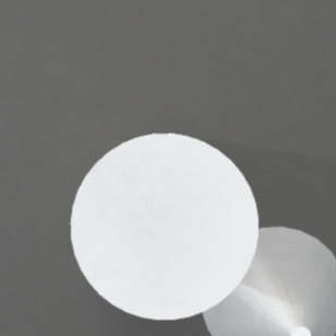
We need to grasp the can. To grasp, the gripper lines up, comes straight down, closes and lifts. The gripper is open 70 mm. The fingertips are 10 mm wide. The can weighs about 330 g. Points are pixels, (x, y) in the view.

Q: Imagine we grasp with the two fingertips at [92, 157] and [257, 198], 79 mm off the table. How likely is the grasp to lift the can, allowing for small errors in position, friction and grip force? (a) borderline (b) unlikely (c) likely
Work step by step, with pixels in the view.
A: Way in: clear.
The fingers overlap it by 43 mm from their tips.
Width at the pads: 63 mm
Once gripped, the pads press on it about 5° from head-on.
Weight: about 330 g
Center of mass: [163, 209], 16 mm horizontally from the middle of where it's gripped
The pads can hold that.
Answer: c
